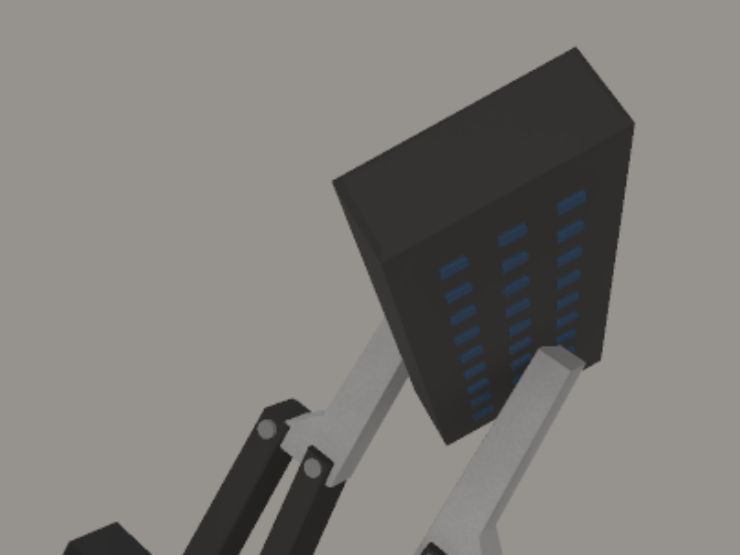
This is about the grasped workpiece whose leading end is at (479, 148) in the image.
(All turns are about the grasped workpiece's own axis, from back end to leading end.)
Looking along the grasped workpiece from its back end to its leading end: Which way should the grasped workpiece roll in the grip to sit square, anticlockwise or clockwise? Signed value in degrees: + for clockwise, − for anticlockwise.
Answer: 23

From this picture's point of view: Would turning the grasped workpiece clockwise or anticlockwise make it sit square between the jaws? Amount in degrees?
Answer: anticlockwise, 23°

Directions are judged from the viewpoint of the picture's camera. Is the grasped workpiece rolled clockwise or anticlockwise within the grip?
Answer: clockwise
